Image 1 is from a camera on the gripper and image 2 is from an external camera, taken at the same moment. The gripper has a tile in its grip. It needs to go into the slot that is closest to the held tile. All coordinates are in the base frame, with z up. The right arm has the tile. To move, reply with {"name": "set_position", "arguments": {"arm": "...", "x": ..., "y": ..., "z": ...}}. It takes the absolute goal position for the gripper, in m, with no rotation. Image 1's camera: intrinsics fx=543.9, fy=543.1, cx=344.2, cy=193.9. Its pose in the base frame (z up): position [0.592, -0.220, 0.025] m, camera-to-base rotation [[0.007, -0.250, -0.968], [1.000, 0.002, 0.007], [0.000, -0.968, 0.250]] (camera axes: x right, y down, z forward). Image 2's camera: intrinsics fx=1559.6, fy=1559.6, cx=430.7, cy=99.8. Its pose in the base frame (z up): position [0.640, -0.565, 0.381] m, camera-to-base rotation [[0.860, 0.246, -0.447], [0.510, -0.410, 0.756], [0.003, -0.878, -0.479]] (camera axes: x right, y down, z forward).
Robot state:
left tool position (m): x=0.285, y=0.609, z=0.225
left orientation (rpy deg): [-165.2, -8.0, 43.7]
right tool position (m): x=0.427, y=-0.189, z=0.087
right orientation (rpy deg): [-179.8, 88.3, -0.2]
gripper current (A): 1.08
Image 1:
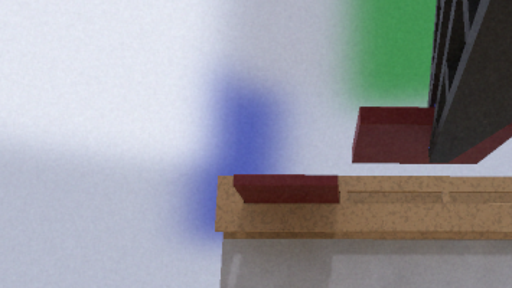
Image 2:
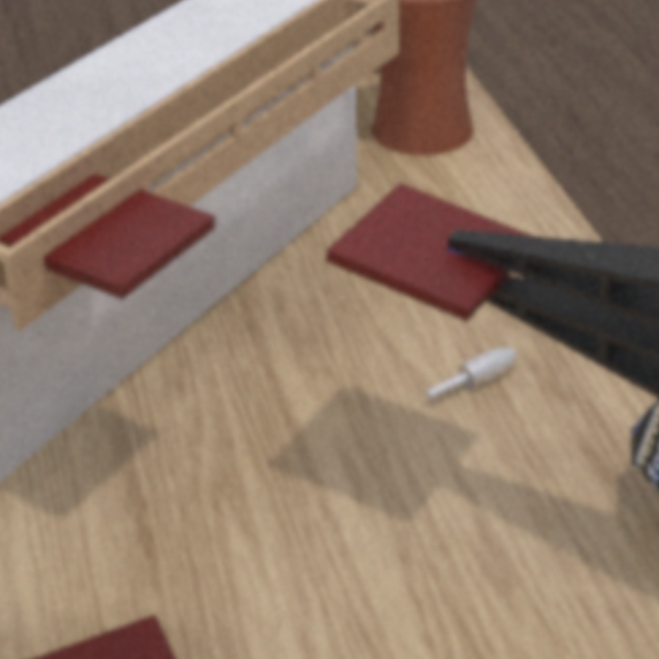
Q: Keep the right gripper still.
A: {"name": "set_position", "arguments": {"arm": "right", "x": 0.427, "y": -0.189, "z": 0.087}}

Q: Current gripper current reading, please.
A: 1.08 A
